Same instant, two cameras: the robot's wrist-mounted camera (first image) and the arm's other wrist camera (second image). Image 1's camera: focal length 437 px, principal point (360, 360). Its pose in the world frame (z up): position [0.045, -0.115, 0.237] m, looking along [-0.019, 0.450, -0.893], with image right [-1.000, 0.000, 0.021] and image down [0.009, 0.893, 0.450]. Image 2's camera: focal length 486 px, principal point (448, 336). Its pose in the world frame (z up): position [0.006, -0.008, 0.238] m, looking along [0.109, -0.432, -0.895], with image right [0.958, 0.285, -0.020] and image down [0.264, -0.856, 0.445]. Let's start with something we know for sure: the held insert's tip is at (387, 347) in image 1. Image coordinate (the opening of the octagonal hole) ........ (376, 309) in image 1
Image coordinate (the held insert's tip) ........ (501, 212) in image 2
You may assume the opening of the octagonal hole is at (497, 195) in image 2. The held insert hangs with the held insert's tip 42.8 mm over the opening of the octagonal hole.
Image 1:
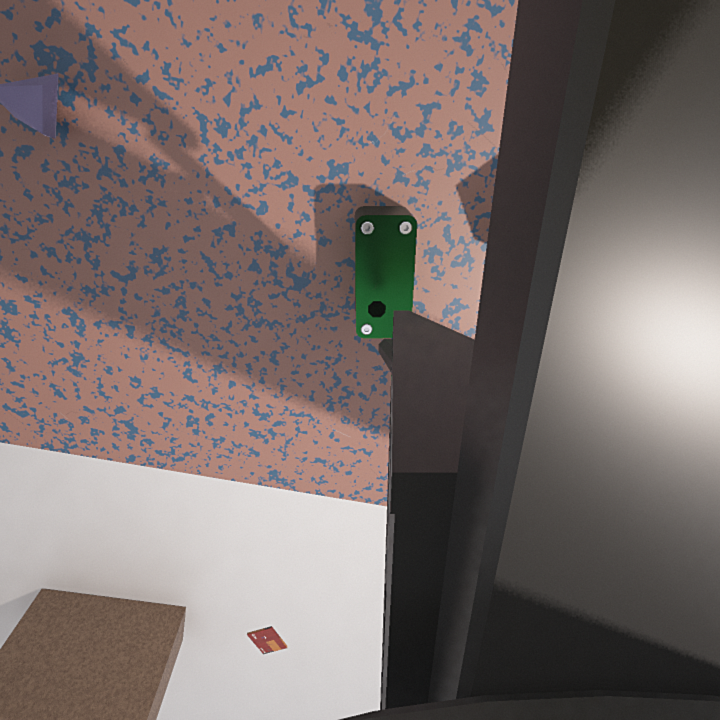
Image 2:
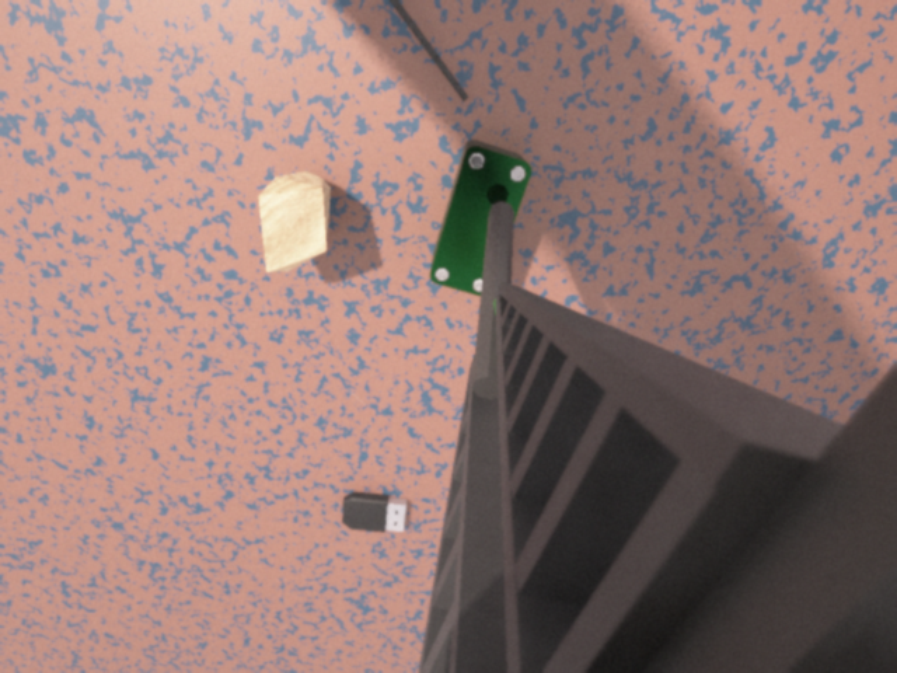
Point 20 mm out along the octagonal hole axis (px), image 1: (379, 324)
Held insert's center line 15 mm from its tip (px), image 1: (390, 351)
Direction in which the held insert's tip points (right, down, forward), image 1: [-0.02, -0.11, 0.99]
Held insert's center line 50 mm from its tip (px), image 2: (494, 314)
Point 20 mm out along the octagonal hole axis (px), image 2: (501, 204)
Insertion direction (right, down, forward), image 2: [0.02, -0.44, 0.90]
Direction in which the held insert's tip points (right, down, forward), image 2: [0.11, -0.71, 0.69]
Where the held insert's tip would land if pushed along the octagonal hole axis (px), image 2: (493, 190)
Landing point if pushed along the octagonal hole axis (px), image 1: (381, 311)
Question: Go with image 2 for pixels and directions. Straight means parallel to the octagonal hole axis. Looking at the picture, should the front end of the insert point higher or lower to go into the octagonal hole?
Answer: lower
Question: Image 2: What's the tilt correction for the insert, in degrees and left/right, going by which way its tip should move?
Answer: 5° left
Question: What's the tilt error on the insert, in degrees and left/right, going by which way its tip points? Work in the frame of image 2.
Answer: 5° right
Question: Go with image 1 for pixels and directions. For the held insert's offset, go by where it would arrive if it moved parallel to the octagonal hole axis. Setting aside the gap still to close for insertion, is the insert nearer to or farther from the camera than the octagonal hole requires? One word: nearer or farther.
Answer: farther
